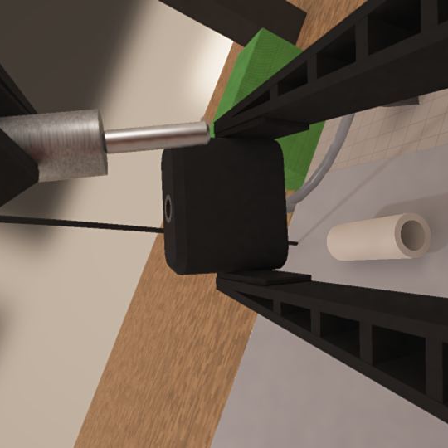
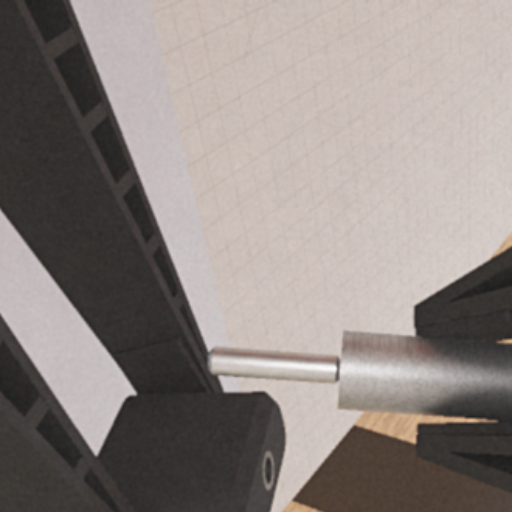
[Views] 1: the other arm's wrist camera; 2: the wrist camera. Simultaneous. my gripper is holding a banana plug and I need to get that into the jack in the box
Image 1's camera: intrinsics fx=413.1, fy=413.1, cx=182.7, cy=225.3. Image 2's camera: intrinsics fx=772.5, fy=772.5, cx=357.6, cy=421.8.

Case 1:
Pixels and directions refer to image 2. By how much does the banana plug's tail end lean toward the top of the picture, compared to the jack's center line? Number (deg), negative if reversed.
-5

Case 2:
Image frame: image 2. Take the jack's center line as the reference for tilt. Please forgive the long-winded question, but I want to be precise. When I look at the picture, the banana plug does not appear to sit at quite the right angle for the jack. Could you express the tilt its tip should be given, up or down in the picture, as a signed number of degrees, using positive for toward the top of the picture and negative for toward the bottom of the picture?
-5°

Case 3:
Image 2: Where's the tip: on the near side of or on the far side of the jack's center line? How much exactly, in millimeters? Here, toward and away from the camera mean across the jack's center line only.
near side, 29.5 mm

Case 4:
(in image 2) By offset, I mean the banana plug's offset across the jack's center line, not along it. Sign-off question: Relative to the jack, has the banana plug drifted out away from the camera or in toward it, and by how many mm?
In toward the camera, 29.5 mm

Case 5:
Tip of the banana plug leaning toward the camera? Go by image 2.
Yes

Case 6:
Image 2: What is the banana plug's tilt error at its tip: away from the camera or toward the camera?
The tip is off by 11° toward the camera.
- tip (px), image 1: (208, 132)
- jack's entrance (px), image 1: (168, 208)
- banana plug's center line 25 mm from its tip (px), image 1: (60, 146)
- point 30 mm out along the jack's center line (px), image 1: (40, 211)
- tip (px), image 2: (210, 360)
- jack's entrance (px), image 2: (268, 470)
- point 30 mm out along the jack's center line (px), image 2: (439, 468)
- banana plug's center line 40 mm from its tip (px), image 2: (497, 381)
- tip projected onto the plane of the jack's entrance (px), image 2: (207, 360)
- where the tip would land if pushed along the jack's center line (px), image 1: (211, 132)
